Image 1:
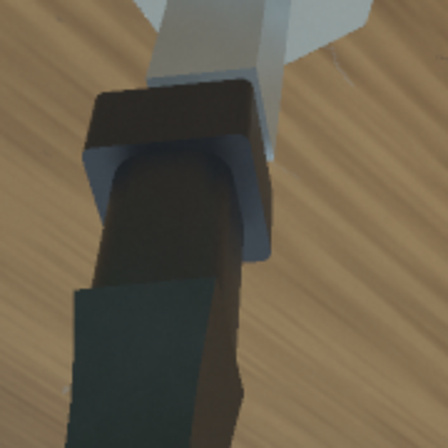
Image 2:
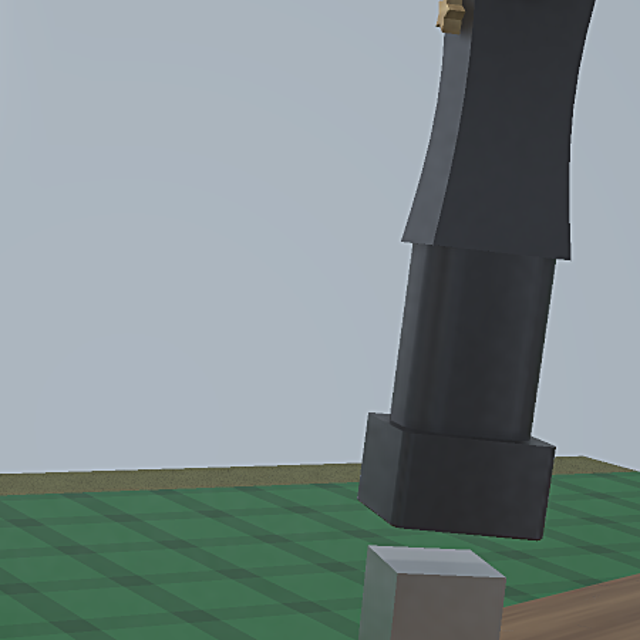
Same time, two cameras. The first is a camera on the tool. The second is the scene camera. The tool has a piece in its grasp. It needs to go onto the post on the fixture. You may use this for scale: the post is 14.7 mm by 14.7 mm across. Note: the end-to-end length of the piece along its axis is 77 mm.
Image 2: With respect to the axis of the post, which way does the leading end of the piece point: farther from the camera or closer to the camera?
closer

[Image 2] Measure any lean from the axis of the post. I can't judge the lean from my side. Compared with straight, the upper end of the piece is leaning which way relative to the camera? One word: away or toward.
away

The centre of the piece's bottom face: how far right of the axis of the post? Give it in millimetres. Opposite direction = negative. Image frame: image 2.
1

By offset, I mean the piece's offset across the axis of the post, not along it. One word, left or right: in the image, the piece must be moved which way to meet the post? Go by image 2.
left

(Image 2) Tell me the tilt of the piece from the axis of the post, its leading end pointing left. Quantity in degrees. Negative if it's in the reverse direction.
2

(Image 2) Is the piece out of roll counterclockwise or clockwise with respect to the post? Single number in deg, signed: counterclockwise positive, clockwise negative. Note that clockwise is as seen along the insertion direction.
-1

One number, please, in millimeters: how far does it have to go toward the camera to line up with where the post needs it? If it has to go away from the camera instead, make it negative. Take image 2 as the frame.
-2 mm

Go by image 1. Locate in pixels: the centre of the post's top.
(211, 120)

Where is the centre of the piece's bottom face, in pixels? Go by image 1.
(187, 148)

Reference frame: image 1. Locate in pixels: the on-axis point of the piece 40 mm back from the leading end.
(158, 374)

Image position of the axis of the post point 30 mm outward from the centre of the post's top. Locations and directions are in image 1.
(184, 262)

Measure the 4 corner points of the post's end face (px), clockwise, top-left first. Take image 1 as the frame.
(145, 78), (256, 67), (274, 160), (169, 169)

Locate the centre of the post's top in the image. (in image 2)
(435, 561)

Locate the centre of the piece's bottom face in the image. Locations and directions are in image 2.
(446, 519)

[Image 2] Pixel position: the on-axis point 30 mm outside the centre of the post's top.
(459, 339)

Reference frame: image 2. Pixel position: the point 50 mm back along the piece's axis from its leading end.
(499, 138)

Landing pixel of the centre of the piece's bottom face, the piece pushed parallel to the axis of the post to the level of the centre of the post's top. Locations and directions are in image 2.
(441, 565)

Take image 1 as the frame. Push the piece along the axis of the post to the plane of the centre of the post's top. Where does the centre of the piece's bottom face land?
(192, 122)
